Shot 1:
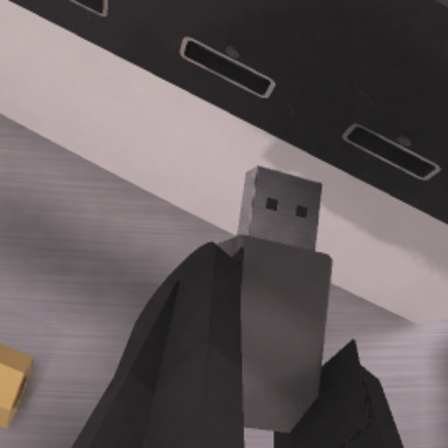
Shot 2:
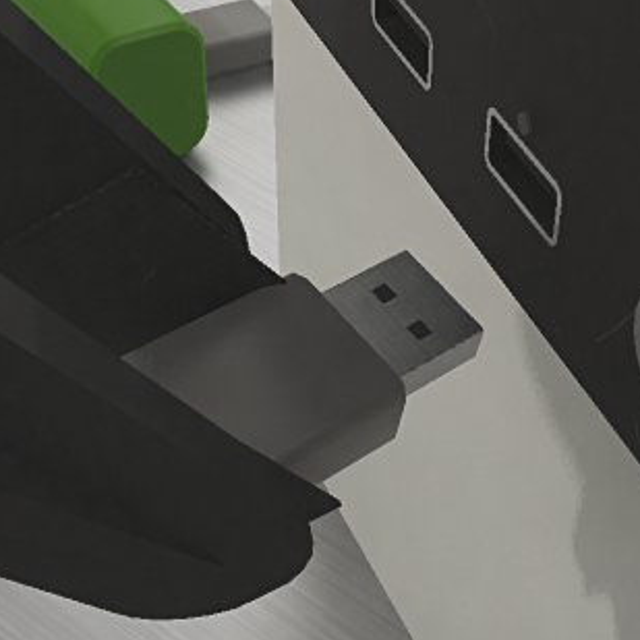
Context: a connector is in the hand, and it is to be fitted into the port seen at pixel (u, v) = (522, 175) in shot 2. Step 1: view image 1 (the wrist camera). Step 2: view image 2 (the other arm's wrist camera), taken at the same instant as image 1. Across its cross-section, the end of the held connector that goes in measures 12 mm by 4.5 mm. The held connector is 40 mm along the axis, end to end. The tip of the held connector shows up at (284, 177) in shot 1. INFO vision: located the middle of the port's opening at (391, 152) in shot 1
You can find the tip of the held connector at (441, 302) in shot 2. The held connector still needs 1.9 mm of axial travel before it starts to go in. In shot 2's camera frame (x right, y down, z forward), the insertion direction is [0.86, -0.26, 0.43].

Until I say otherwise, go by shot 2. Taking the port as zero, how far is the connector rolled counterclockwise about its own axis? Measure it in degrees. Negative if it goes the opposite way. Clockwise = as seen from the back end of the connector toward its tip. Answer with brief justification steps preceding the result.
Across its tip, its midline runs from (403, 262) to (481, 343)
Matched to the port, that would run from (401, 272) to (483, 333)
So it's rolled about 13° clockwise
Final answer: -13
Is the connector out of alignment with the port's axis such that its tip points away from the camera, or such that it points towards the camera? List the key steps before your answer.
If it were straight, the connector would be seen about 70° from end-on
It's seen about 58° from end-on
Its back end leans 70 - 58 = 12° towards the camera, so its tip points away from the camera
Final answer: away
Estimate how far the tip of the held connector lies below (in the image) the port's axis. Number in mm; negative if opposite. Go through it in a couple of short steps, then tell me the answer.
Tip at (441, 302), port at (522, 175)
Gap along the axis ≈ 1.9 mm
Pushed straight in, it lands at (459, 297)
Its miss has a component of 103.7 px down in the image
Scale that way ≈ 10.83 px/mm
Offset = 103.7 / 10.83 = 9.6 mm
Final answer: 9.6
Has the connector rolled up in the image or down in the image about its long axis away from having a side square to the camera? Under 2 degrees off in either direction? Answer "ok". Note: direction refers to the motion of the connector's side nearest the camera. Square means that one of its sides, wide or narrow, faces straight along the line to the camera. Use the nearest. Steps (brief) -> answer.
Across its tip, its midline runs from (403, 262) to (481, 343)
Square to the camera, that would run from (412, 248) to (471, 355)
So it's rolled about 27° up in the image
Final answer: up
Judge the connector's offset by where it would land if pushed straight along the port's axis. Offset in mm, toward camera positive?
-21.8 mm
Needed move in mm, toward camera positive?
21.8 mm
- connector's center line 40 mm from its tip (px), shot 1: (253, 426)
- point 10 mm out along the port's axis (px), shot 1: (366, 214)
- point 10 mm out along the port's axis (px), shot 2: (415, 199)
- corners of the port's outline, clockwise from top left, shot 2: (491, 111), (558, 192), (553, 241), (488, 160)
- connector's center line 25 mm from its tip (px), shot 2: (233, 415)
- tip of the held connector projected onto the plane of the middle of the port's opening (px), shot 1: (289, 167)
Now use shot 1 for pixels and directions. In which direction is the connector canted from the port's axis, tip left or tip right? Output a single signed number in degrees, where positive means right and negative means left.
-17
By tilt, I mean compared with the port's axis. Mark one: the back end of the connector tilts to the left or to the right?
right
